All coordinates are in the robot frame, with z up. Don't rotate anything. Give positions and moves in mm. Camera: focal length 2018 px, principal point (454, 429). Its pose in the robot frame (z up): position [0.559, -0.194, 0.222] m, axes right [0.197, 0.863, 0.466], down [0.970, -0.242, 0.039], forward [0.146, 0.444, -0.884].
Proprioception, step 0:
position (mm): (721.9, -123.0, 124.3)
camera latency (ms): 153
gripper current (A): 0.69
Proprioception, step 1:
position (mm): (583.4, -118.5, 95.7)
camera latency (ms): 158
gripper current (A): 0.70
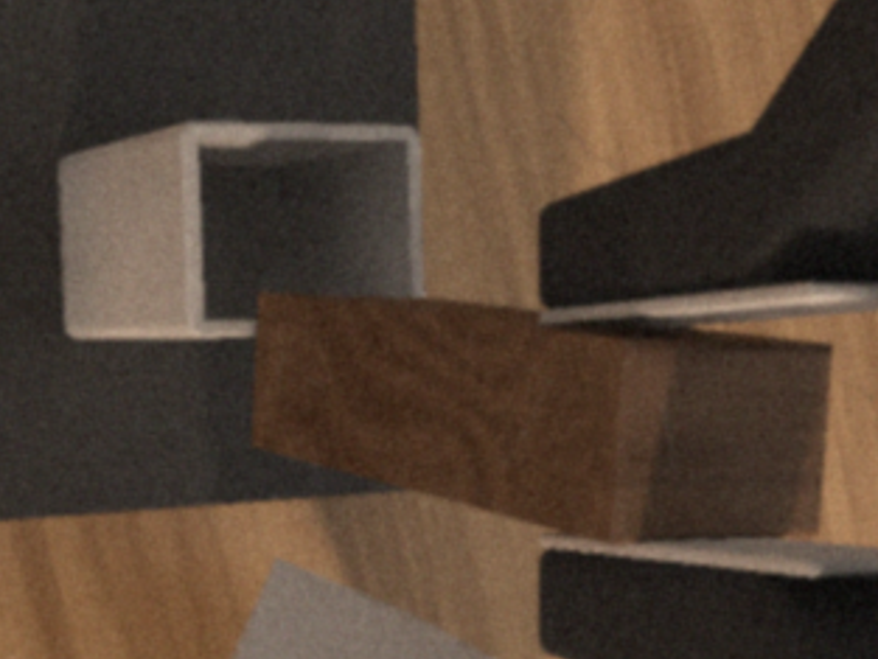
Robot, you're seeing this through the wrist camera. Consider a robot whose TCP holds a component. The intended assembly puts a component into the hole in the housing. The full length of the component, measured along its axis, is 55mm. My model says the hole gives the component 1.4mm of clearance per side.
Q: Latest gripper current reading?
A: 0.70 A
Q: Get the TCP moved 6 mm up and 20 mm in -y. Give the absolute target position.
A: (583.4, -138.5, 101.7)
